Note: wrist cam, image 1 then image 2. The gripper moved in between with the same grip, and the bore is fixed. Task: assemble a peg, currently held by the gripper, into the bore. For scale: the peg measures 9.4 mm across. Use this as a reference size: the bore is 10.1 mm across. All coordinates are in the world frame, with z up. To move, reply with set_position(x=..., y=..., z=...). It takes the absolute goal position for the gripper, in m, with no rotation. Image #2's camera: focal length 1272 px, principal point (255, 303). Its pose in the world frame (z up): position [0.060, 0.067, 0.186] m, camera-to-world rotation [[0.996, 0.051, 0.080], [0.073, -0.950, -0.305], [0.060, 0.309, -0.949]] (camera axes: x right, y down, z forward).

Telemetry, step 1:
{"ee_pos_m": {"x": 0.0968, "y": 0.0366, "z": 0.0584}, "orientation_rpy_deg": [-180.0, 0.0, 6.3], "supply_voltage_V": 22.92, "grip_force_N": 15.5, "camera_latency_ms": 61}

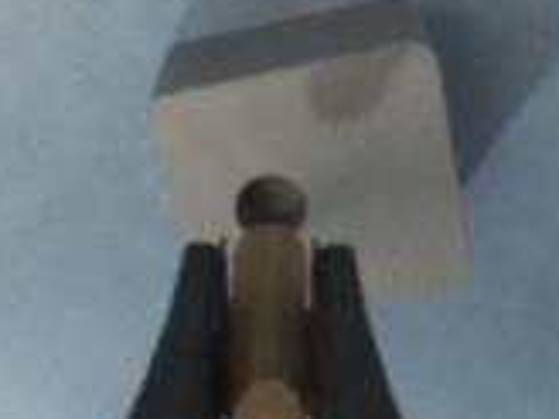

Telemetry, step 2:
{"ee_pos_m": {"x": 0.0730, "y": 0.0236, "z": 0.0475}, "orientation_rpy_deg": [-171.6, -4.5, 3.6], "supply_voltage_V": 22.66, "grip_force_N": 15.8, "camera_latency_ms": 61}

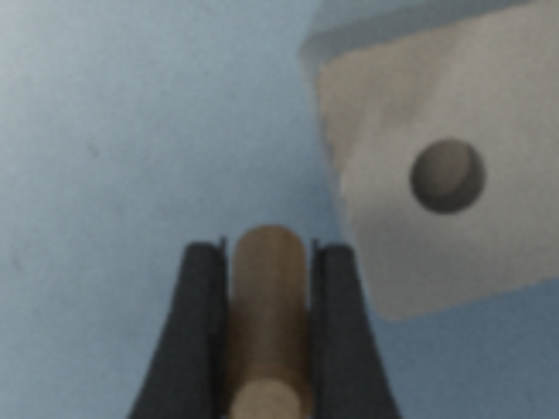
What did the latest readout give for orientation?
[-171.6, -4.5, 3.6]

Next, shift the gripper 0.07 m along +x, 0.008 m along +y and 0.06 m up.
set_position(x=0.1430, y=0.0316, z=0.1075)

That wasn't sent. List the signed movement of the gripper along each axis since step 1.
{"x": -0.0238, "y": -0.0130, "z": -0.0109}
